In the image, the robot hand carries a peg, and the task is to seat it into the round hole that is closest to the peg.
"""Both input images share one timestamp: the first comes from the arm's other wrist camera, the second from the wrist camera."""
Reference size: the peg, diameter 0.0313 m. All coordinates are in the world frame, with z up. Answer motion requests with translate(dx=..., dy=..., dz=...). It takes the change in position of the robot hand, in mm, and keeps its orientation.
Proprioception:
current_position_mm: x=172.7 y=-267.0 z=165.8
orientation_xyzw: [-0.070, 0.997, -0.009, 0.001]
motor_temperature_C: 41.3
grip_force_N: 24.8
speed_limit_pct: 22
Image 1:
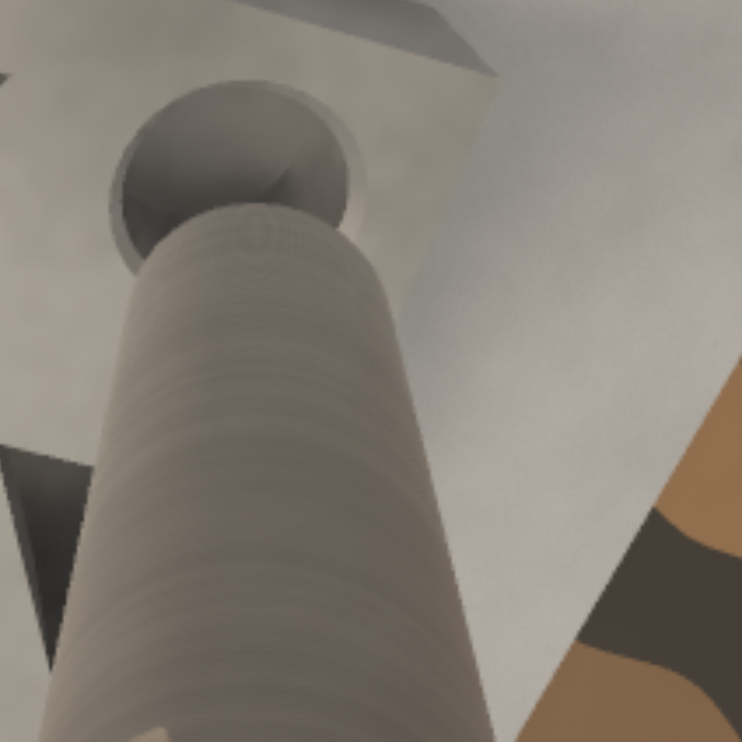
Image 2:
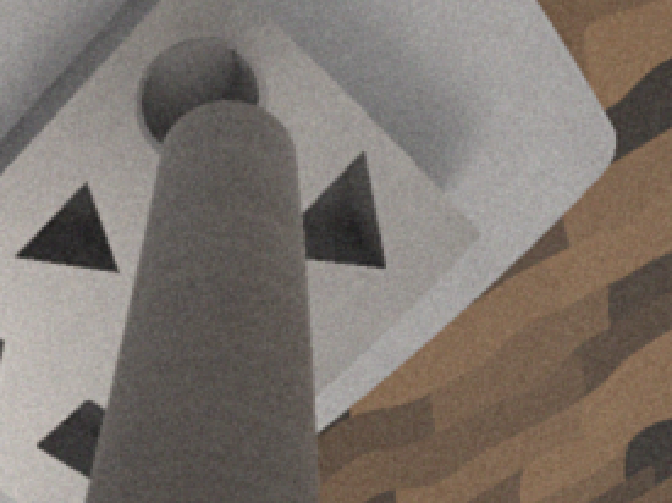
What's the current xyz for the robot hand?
x=172.7 y=-267.0 z=165.8
